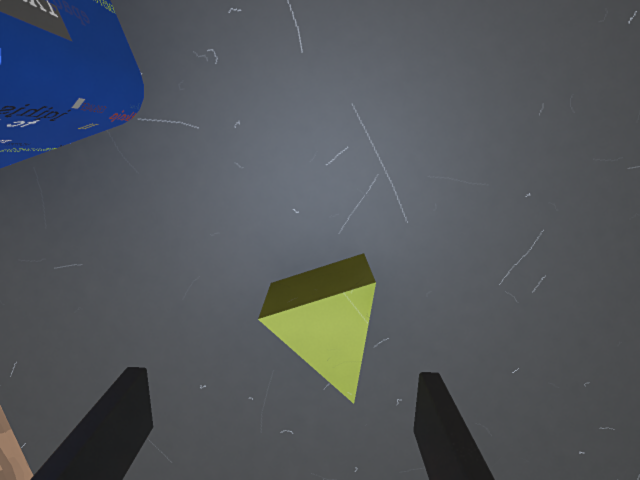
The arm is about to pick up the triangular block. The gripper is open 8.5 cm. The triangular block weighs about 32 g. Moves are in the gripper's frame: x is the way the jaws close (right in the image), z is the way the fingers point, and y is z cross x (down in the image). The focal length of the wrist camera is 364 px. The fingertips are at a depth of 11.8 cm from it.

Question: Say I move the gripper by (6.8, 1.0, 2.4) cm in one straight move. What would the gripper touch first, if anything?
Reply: The triangular block

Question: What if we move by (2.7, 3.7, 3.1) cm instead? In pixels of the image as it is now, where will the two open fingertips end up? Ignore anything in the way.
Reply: (255, 422) and (452, 426)
